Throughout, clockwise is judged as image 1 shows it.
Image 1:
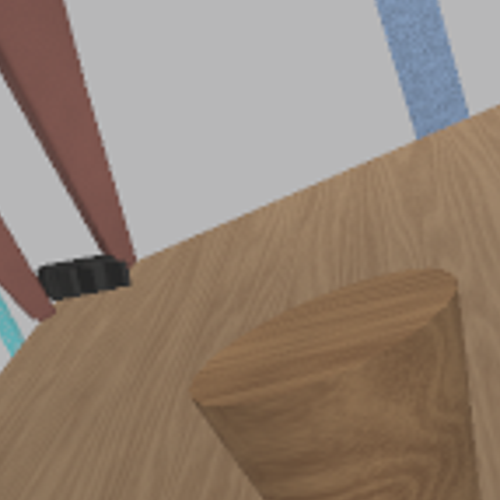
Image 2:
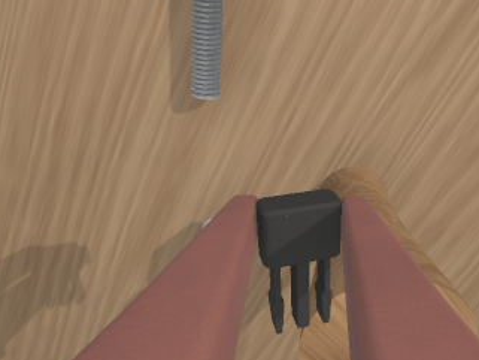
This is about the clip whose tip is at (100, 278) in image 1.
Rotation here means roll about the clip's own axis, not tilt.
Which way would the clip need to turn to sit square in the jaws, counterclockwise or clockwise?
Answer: Counterclockwise
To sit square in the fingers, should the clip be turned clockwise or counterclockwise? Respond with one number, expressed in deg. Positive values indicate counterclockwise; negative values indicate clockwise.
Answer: 19
